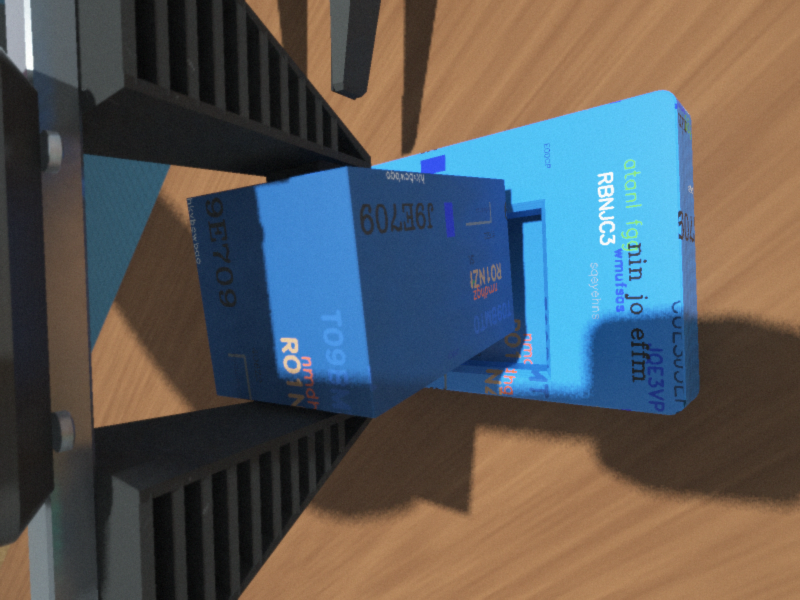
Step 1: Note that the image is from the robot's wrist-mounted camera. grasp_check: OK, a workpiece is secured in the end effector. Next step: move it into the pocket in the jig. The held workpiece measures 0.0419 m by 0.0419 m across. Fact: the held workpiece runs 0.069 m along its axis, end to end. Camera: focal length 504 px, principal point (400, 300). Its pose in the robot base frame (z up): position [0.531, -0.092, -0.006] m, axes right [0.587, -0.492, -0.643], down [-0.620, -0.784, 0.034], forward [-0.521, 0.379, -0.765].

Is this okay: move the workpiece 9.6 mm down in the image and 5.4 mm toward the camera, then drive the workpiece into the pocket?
No. Swing the workpiece's rear end 8° up in the image and 7° away from the camera, pivoting on its tip. Then make that move, and guide it straight in.
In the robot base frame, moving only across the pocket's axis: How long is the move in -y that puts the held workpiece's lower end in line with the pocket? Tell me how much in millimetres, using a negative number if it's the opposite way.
10.8
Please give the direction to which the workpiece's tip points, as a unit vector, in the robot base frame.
[-0.01, 0.18, -0.98]
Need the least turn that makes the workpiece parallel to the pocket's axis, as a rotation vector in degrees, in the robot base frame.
[-10, -1, 0]
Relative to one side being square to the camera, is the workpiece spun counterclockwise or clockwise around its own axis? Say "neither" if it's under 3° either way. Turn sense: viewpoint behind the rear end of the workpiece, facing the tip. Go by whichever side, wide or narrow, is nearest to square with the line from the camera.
Clockwise
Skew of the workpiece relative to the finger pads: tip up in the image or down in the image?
Up
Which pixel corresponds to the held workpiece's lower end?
(443, 260)
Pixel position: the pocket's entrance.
(470, 292)
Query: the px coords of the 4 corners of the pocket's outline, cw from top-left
(409, 226), (538, 207), (543, 372), (414, 362)
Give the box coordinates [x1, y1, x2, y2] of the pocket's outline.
[409, 207, 543, 372]
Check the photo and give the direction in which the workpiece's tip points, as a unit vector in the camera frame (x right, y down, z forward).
[0.54, -0.17, 0.83]
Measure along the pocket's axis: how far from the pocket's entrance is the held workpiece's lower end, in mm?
6.9 mm
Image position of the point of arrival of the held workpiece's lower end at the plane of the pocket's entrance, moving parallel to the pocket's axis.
(455, 260)
